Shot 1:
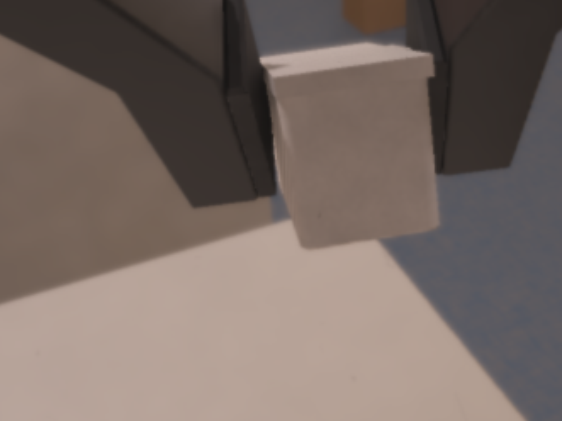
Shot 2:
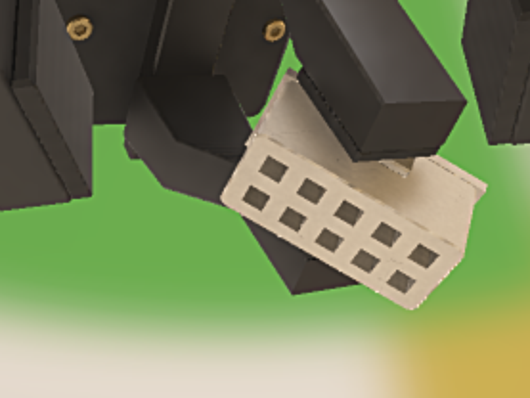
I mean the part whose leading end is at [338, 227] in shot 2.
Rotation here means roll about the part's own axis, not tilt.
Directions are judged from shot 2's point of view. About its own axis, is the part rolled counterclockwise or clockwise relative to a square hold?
Clockwise
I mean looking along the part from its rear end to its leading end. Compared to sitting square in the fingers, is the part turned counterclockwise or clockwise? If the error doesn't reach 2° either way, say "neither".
Counterclockwise
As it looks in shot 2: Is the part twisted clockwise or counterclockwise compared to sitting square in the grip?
Clockwise
